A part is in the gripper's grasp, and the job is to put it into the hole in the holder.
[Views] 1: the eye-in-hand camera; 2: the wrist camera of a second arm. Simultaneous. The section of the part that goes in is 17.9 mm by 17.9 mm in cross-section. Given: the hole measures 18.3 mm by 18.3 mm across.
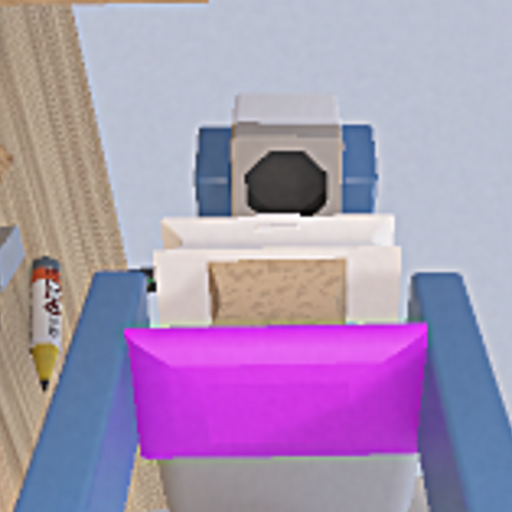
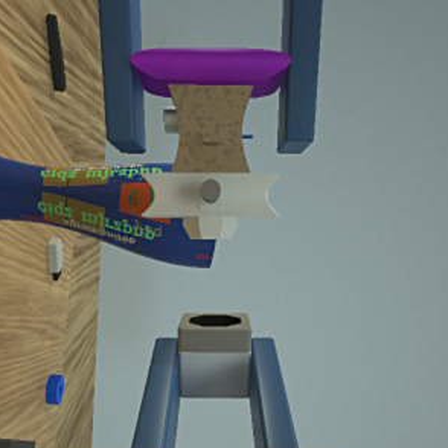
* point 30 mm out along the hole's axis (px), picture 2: (215, 231)
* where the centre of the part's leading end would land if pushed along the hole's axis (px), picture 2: (210, 318)
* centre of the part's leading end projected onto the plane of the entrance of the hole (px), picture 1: (278, 180)
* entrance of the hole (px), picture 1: (286, 189)
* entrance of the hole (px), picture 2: (215, 320)
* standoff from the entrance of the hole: 27.5 mm
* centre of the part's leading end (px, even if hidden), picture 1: (278, 245)
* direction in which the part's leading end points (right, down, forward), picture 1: [-0.01, -0.54, 0.84]
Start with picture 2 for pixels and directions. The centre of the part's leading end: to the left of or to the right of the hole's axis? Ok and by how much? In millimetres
left, 1.7 mm
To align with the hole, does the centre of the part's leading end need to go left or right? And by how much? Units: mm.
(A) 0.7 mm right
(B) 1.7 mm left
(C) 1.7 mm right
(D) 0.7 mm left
C
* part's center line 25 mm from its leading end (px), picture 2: (210, 157)
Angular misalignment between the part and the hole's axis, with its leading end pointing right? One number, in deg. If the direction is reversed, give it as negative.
0.0
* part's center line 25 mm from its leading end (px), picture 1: (278, 313)
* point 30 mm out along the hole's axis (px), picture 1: (287, 260)
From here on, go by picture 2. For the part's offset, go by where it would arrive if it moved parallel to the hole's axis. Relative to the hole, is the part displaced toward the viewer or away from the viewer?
Away from the viewer
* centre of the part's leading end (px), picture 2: (210, 239)
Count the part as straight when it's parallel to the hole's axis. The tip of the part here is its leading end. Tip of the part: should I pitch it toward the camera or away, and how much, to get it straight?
Away, 2.9°
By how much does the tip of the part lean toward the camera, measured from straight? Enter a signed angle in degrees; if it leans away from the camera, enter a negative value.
2.9°
